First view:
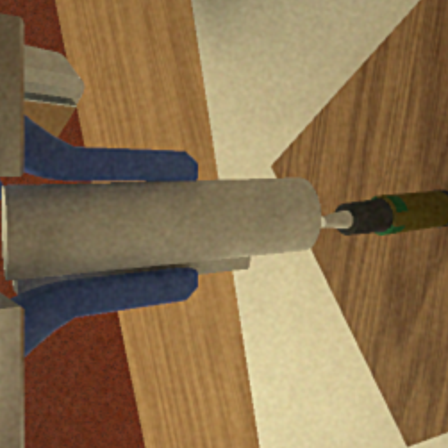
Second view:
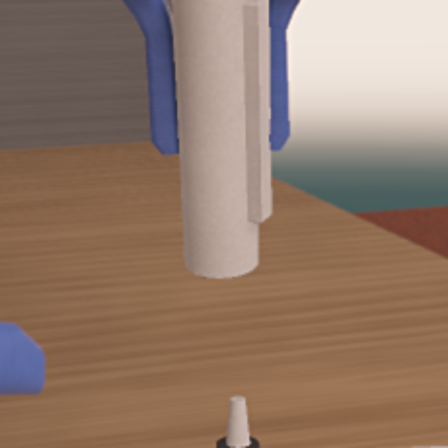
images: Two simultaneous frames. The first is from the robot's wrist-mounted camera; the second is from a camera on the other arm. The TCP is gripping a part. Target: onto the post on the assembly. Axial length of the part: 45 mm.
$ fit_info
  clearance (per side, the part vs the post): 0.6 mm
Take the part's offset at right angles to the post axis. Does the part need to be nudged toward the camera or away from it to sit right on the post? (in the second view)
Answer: Toward it
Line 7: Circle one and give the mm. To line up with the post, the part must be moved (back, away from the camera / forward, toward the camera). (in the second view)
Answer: Forward, toward the camera, 13.7 mm
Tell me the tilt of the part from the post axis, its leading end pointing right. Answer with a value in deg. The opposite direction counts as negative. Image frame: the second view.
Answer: 1
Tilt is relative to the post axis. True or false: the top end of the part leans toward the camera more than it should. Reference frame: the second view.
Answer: True
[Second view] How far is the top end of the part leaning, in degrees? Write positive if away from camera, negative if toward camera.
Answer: -12°
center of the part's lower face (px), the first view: (301, 214)
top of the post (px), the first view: (321, 222)
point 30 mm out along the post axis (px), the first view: (200, 236)
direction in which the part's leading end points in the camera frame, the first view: [0.88, -0.03, 0.47]
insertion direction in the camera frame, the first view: [0.77, -0.03, 0.64]
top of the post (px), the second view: (237, 398)
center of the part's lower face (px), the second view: (221, 263)
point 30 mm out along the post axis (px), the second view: (237, 213)
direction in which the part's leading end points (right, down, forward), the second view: [0.05, 0.87, 0.50]
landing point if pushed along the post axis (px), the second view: (222, 371)
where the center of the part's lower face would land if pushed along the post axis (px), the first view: (373, 207)
